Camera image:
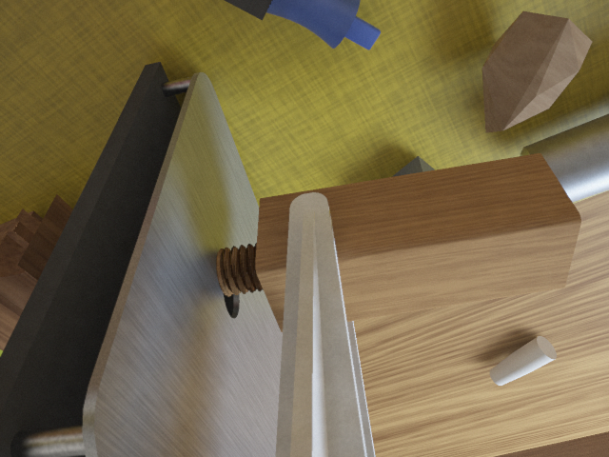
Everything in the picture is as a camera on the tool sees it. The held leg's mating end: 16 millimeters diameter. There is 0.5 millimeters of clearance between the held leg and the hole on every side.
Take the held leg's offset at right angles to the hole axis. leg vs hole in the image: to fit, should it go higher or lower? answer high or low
low
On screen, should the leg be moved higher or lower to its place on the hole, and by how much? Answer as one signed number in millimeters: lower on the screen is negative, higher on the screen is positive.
-7 mm
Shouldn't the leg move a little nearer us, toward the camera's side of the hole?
No
